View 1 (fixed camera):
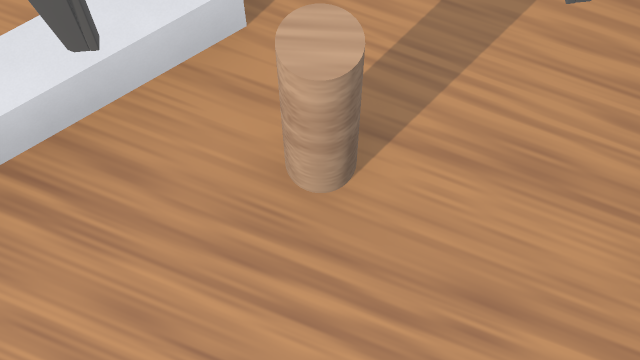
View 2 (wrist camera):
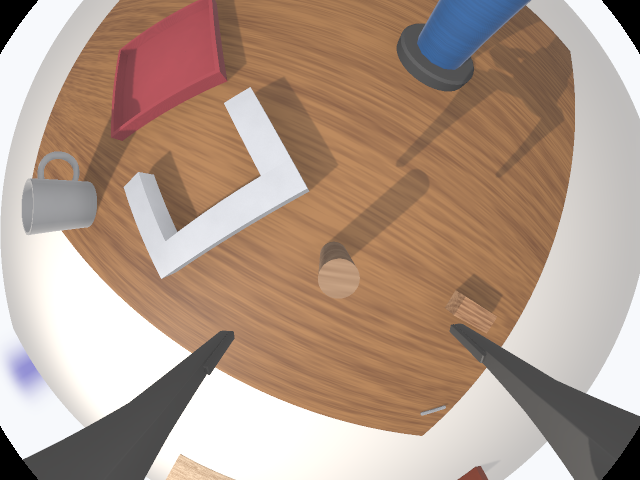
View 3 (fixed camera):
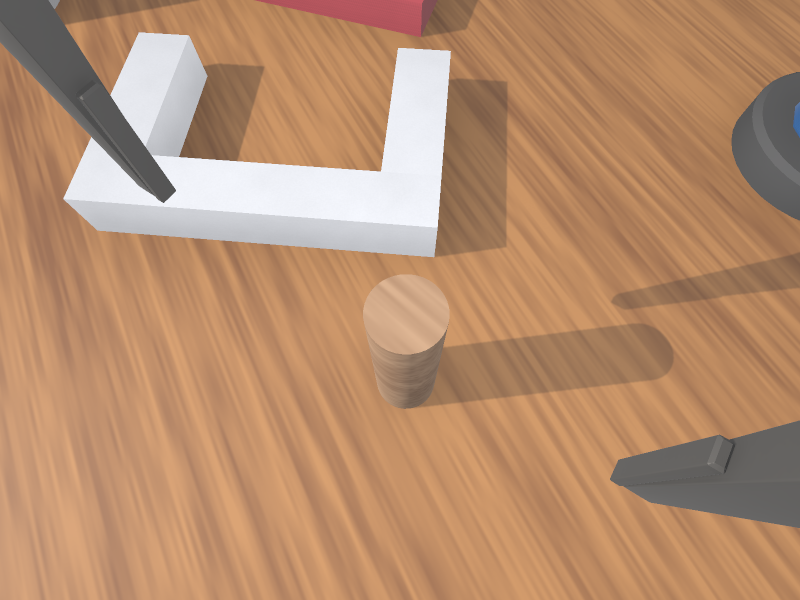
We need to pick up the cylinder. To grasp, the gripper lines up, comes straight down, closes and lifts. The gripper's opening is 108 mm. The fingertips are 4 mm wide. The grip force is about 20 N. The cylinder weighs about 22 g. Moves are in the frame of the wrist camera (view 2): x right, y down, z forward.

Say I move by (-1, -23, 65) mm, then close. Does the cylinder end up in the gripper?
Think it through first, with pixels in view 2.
Open fingertips: (262, 270) and (406, 268)
Their height above the table: 46 mm
Way in: clear.
The fingers overlap it by 31 mm from their tips.
Width at the pads: 24 mm
Once gripped, the pads press on it about 5° from head-on.
Weight: about 22 g
Center of mass: (335, 264), 3 mm horizontally from the middle of where it's gripped
The pads can hold that.
Answer: Yes.

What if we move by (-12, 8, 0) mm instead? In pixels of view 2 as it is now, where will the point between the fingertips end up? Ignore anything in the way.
(319, 353)

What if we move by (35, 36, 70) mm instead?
(378, 341)

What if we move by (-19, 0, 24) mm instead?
(307, 321)

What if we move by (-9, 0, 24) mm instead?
(326, 320)
